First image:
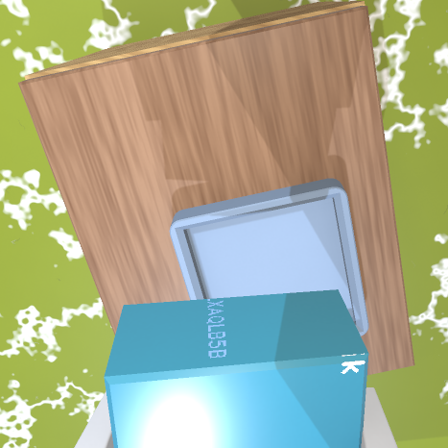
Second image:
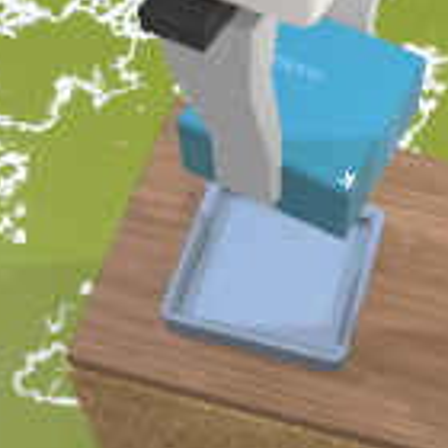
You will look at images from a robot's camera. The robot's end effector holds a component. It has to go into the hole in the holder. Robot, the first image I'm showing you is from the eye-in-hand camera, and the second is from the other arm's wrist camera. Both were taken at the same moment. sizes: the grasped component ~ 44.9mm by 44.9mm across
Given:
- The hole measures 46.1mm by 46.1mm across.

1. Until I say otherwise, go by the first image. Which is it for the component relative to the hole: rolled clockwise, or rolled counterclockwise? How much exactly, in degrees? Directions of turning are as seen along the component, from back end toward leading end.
clockwise, 12 degrees
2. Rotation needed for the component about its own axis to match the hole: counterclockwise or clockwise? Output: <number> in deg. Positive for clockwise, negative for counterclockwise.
-12
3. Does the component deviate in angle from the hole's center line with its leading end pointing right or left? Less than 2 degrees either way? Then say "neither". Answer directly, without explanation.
left
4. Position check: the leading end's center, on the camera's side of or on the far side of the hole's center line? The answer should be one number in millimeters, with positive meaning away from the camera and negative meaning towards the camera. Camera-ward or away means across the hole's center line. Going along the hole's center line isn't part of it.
-1.8
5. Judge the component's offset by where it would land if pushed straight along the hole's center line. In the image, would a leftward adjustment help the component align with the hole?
No
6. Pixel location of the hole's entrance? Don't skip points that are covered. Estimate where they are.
(274, 282)
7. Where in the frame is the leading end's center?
(236, 381)
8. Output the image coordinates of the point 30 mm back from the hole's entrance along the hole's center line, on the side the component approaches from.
(281, 343)
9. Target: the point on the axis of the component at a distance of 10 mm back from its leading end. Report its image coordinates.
(239, 414)
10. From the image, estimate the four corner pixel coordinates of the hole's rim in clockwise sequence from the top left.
(182, 232), (334, 199), (357, 327), (219, 356)
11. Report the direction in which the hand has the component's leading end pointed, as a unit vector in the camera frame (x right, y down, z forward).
[-0.13, -0.33, 0.93]
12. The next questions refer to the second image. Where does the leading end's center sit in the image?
(303, 139)
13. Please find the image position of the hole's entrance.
(275, 259)
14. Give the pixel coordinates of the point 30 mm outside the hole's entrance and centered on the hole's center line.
(277, 201)
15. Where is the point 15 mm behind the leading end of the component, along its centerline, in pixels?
(303, 105)
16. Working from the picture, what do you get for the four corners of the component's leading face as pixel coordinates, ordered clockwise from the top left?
(267, 52), (413, 111), (342, 237), (189, 170)
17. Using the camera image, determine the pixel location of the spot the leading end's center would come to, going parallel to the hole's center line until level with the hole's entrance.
(298, 233)
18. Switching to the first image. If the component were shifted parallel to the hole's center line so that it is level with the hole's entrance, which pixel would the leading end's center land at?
(238, 279)
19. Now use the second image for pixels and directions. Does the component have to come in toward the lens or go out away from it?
in
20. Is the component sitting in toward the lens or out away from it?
out
